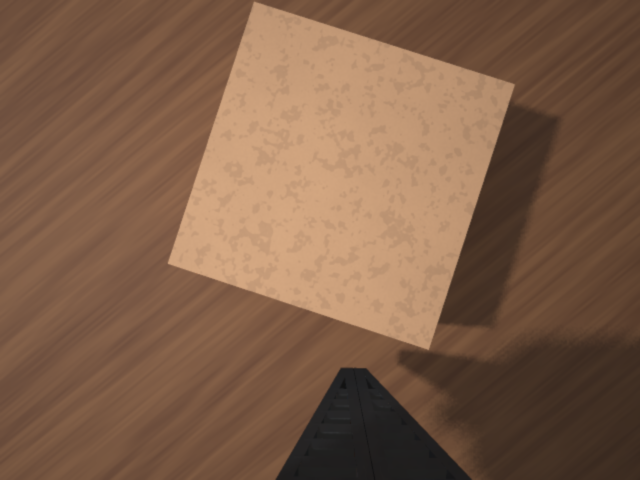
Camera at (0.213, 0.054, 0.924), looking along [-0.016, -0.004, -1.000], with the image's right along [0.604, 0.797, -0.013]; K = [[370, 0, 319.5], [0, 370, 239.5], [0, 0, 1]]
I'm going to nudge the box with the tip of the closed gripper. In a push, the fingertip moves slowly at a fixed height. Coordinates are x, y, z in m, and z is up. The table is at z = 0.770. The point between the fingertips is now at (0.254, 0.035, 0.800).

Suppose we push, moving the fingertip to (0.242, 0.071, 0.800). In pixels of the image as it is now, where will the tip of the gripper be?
(417, 283)

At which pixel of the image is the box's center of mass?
(338, 185)

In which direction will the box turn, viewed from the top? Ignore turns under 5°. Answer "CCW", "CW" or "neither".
CCW

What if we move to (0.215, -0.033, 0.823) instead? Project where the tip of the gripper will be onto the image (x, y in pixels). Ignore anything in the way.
(76, 440)
